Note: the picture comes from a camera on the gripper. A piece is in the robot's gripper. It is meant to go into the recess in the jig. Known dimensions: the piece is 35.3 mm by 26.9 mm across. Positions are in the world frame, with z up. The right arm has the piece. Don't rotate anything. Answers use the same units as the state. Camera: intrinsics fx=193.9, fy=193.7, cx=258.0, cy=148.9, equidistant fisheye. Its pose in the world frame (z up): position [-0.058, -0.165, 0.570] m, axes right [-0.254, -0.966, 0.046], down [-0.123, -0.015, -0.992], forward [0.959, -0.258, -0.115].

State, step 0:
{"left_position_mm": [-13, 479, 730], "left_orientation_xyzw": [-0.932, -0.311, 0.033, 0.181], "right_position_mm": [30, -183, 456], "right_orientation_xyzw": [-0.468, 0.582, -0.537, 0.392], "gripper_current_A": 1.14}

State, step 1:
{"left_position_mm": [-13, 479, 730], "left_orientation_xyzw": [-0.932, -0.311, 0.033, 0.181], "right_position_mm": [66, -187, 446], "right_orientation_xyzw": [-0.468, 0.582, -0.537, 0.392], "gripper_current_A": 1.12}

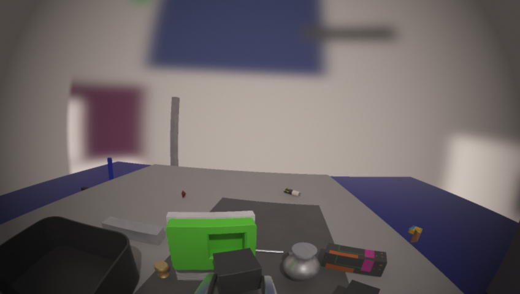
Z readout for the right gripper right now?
446 mm

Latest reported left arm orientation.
[-0.932, -0.311, 0.033, 0.181]
